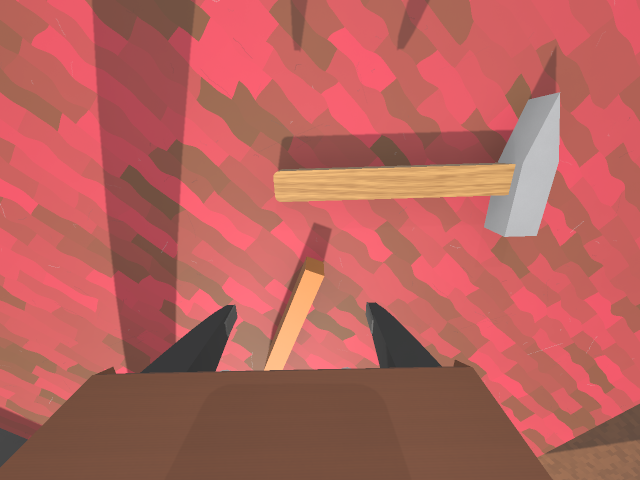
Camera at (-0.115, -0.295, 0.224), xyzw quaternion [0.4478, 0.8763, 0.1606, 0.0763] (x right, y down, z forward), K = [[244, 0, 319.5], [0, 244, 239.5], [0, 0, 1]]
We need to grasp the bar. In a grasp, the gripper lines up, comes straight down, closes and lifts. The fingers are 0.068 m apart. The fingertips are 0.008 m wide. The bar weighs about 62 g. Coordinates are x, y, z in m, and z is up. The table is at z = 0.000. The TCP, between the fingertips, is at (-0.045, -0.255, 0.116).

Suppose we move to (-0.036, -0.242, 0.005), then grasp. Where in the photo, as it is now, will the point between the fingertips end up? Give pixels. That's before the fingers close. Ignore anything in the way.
(313, 251)

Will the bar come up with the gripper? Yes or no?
No

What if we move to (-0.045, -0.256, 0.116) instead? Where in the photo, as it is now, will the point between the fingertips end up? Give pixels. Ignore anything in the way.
(299, 308)

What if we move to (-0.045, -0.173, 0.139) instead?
(431, 414)
